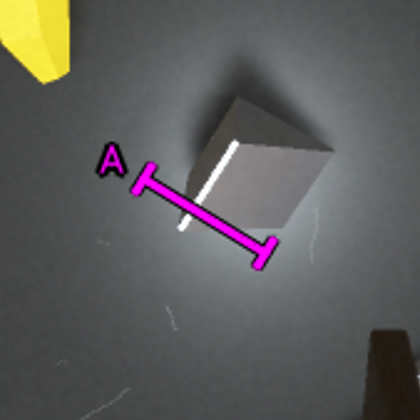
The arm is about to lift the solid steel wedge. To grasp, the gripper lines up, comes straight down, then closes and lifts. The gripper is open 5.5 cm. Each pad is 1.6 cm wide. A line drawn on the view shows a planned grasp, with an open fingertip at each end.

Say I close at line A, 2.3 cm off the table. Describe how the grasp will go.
It swings in the fingers, since they grip too far from its center of mass.
